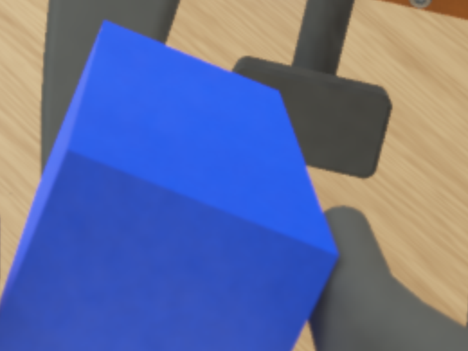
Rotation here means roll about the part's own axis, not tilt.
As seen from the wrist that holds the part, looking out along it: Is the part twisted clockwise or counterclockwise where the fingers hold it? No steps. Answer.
Clockwise
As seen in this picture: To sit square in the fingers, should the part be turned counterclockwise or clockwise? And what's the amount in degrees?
Counterclockwise, 20 deg
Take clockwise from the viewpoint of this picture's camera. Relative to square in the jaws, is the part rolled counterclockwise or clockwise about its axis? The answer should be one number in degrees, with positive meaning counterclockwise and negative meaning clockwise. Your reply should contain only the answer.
-20
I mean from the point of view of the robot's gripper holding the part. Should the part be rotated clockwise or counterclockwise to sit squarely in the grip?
Counterclockwise
